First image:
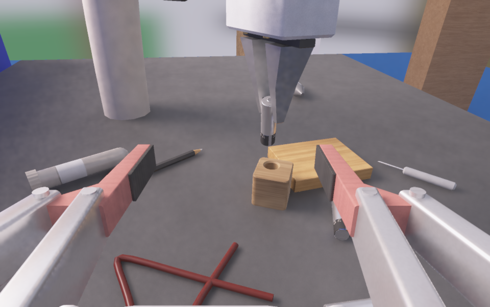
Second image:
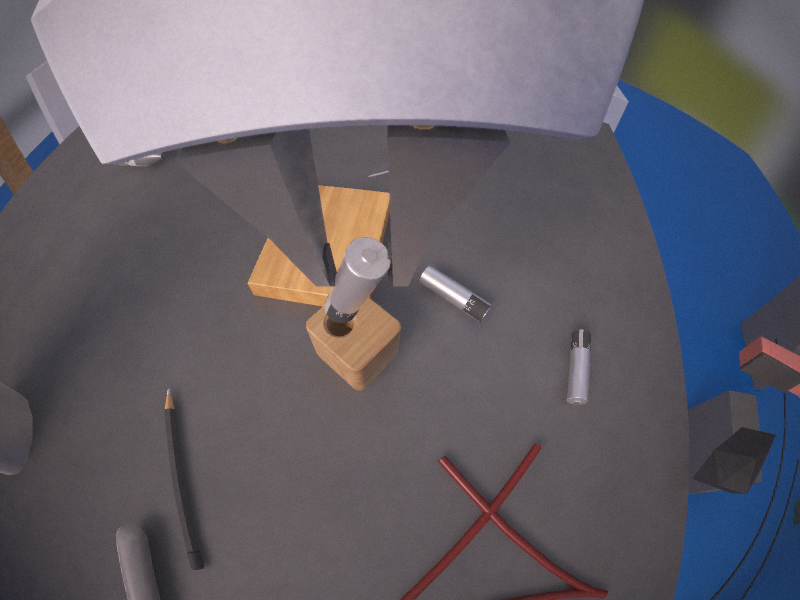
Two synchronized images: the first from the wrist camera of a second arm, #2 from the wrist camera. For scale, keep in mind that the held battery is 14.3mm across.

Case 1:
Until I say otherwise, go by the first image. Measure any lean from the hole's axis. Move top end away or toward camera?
away

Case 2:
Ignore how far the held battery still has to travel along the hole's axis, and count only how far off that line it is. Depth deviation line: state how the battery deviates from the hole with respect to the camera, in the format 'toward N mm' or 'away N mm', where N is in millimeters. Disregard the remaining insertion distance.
toward 8.8 mm

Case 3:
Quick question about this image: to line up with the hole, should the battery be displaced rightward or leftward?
It should be displaced rightward.
